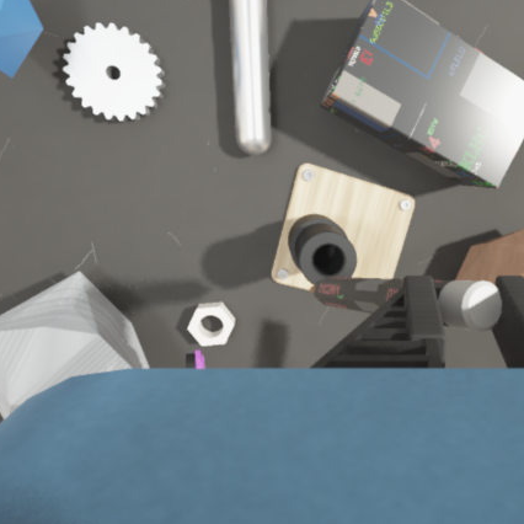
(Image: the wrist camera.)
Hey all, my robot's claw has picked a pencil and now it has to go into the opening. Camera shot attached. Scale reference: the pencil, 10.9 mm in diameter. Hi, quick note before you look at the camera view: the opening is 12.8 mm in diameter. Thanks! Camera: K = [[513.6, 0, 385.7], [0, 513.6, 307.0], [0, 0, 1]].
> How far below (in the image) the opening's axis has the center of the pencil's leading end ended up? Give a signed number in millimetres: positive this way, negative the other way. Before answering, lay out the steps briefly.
Leading end at (310, 289), opening at (328, 260)
Gap along the axis ≈ 1.0 mm
Pushed straight in, it lands at (310, 288)
Its miss has a component of 27.0 px toward the bottom of the picture
Scale that way ≈ 2.4 px/mm
Offset = 27.0 / 2.4 = 11.2 mm
=> 11.2
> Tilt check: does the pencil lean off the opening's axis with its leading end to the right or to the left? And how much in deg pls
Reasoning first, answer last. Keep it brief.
Leading end at (310, 289)
50 mm back along its center line: (361, 294)
If it were straight, that would be at (324, 324)
The difference has a component of 39.3 px to the right
At about 3.12 px/mm, that's 39.3 / 3.12 = 12.6 mm
Its rear end leans asin(12.6 / 50) = 15° that way, so its leading end points to the left
=> Left, 15°
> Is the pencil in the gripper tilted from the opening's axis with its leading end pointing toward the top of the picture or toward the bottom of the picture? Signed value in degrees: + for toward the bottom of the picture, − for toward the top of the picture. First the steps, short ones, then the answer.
Leading end at (310, 289)
50 mm back along its center line: (361, 294)
If it were straight, that would be at (324, 324)
The difference has a component of 26.0 px toward the top of the picture
At about 3.02 px/mm, that's 26.0 / 3.02 = 8.6 mm
Its rear end leans asin(8.6 / 50) = 10° that way, so its leading end points toward the bottom of the picture
=> 10
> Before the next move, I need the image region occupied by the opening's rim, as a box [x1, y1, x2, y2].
[313, 245, 344, 275]
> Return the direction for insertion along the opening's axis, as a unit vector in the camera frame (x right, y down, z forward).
[-0.22, -0.26, 0.94]
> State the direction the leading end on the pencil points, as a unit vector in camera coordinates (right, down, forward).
[-0.46, -0.06, 0.89]
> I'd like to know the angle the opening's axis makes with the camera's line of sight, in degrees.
12°
